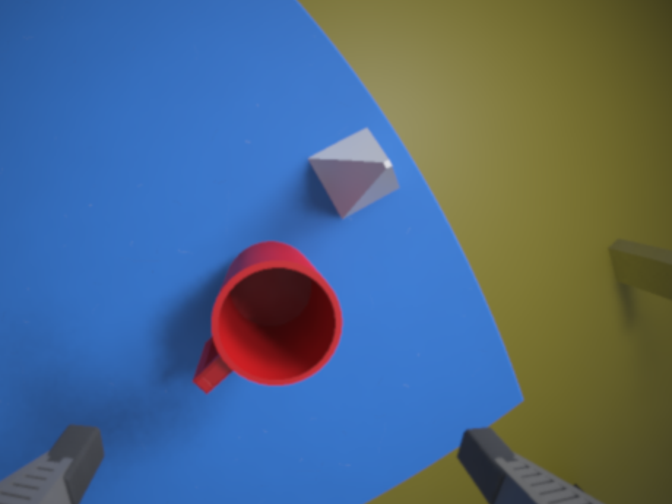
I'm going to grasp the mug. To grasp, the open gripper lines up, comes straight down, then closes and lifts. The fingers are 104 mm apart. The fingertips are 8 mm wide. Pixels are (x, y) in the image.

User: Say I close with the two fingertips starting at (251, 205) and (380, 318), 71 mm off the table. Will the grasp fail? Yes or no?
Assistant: Yes
